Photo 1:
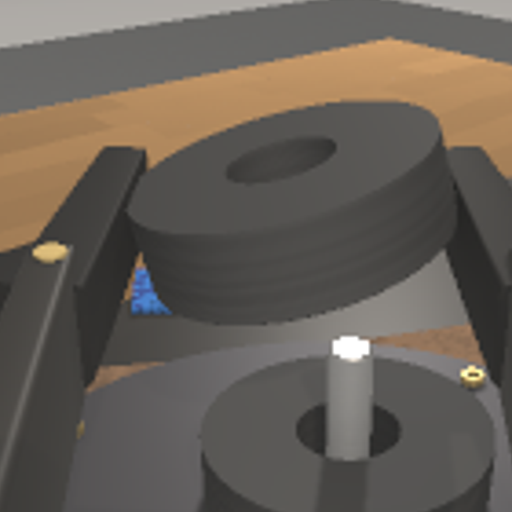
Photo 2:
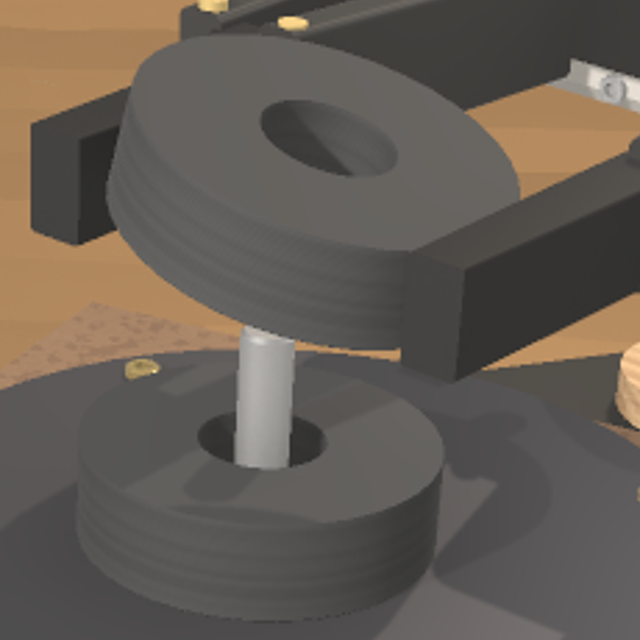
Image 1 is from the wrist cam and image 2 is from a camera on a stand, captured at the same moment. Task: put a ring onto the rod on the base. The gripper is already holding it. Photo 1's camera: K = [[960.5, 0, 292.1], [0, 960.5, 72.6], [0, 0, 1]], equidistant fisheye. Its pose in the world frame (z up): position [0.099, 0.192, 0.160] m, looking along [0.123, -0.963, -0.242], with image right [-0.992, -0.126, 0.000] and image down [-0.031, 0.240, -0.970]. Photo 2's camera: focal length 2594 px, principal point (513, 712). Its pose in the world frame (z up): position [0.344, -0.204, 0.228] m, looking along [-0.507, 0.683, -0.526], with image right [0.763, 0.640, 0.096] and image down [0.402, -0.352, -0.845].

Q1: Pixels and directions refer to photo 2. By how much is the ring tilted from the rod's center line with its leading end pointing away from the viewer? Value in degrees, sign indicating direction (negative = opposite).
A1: +8

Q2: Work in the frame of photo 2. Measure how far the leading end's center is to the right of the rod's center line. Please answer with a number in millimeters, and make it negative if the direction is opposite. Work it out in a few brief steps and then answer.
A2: Leading end at (299, 237), rod at (268, 329)
Gap along the axis ≈ 17.8 mm
Pushed straight on, it lands at (292, 357)
Its miss has a component of 26.0 px to the right
Scale that way ≈ 7.09 px/mm
Offset = 26.0 / 7.09 = 3.7 mm
Answer: +3.7

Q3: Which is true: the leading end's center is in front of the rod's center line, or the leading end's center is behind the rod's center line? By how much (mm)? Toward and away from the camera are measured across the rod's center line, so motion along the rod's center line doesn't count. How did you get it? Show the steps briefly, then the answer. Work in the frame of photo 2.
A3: Photo 2: leading end at (299, 237), rod at (268, 329)
Photo 1: leading end at (303, 242), rod at (351, 347)
Let g be the gap along the axis, d the offset away from photo 2's camera, and s the offset to the right in photo 2
s ≈ 3.7 mm
In photo 2 it looks 12.7 mm out along the axis: 0.91 g + 0.4 d = 12.7
In photo 1 it looks 17.7 mm out along the axis: 0.86 g - 0.39 d - 0.32 s = 17.7
Solving: g = 17.9 mm, d = -9.0 mm
Answer: 9.0 mm in front

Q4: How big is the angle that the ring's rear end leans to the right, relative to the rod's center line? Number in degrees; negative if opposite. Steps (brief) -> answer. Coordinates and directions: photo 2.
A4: Leading end at (299, 237)
10 mm back along its center line: (318, 174)
If it were straight, that would be at (303, 167)
The difference has a component of 15.4 px to the right
At about 7.46 px/mm, that's 15.4 / 7.46 = 2.1 mm
Its rear end leans asin(2.1 / 10) = 12° that way, so its leading end points to the left
Answer: +12
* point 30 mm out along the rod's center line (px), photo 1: (355, 186)
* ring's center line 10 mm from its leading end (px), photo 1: (289, 189)
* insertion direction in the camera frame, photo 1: [0.00, 0.97, 0.24]
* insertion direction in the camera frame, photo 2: [-0.10, 0.85, 0.53]
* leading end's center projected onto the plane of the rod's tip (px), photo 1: (303, 333)

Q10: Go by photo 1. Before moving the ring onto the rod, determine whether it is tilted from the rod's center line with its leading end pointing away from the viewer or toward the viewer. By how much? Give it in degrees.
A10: 1 degree away

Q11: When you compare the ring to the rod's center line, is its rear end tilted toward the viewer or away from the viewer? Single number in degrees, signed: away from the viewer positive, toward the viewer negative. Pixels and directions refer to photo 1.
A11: -1
